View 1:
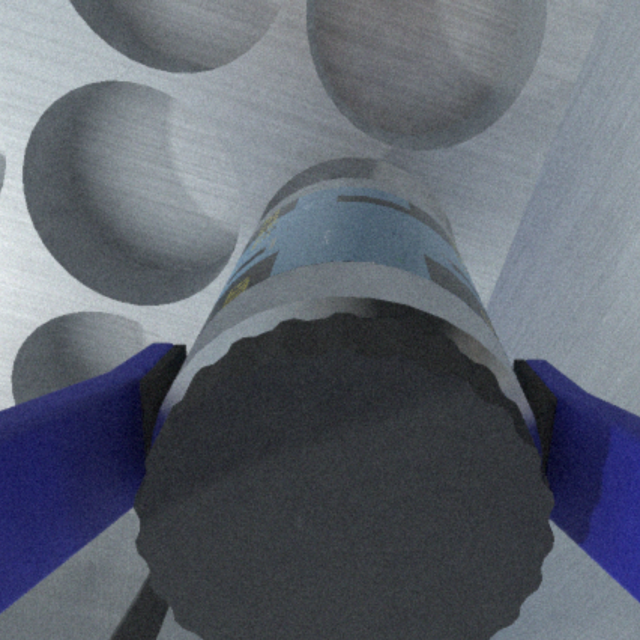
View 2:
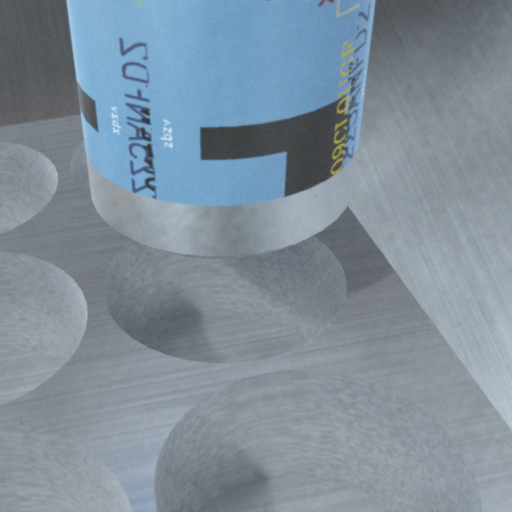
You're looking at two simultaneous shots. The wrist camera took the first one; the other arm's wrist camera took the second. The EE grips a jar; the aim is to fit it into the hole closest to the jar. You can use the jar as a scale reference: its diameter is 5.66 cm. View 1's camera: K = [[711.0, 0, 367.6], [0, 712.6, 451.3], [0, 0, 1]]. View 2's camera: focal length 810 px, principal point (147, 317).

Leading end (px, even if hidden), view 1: (352, 295)
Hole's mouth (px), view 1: (354, 267)
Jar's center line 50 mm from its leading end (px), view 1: (349, 377)
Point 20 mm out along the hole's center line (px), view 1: (354, 288)
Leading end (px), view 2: (220, 187)
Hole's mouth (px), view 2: (222, 279)
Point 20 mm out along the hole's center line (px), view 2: (222, 209)
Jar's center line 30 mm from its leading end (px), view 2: (219, 55)
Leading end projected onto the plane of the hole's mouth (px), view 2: (220, 280)
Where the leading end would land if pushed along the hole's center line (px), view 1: (352, 266)
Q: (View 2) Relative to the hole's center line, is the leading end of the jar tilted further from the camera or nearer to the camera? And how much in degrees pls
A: 0°
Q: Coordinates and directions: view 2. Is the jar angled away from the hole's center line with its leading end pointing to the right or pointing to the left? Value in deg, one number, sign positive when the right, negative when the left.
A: 0
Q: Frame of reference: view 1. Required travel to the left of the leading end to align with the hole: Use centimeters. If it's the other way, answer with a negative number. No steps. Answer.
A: -0.05
